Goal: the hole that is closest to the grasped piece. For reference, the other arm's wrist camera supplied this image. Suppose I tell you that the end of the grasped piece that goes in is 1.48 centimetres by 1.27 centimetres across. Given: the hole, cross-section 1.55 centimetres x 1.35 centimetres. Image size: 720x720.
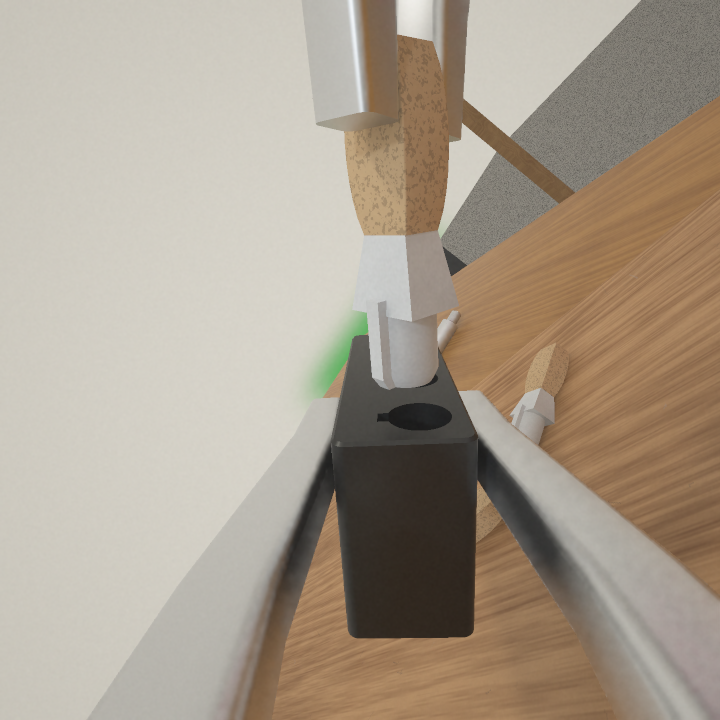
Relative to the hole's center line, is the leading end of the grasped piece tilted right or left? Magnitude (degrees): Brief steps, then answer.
Leading end at (408, 378)
30 mm back along its center line: (400, 230)
If it were straight, that would be at (403, 230)
The difference has a component of 3.3 px left
At about 5.32 px/mm, that's 3.3 / 5.32 = 0.6 mm
Its back end leans asin(0.6 / 30) = 1° that way, so its leading end points right
Final answer: right, 1 degree

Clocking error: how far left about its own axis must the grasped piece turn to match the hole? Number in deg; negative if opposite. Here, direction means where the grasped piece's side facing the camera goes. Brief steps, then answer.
Across its leading end, its midline runs from (387, 387) to (426, 369)
Matched to the hole, that would run from (380, 379) to (436, 376)
So it's rolled about 42° right
Final answer: 42

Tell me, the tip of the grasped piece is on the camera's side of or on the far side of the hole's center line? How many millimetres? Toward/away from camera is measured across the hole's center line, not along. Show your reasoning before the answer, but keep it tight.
Leading end at (408, 378), hole at (419, 415)
Gap along the axis ≈ 7.5 mm
Pushed straight in, it lands at (409, 410)
Its miss has a component of 5.5 px away from the camera
Scale that way ≈ 1.99 px/mm
Offset = 5.5 / 1.99 = 2.8 mm
Final answer: far side, 2.8 mm

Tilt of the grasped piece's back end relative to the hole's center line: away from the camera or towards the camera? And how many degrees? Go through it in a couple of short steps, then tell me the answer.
If it were straight, the grasped piece would be seen about 70° from end-on
It's seen about 67° from end-on
Its back end leans 70 - 67 = 3° towards the camera, so its leading end points away from the camera
Final answer: towards, 3 degrees

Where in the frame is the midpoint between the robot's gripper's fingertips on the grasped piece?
(396, 132)

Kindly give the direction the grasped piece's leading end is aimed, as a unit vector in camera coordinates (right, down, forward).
[0.09, 0.94, 0.34]

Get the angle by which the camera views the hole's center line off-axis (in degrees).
65 degrees
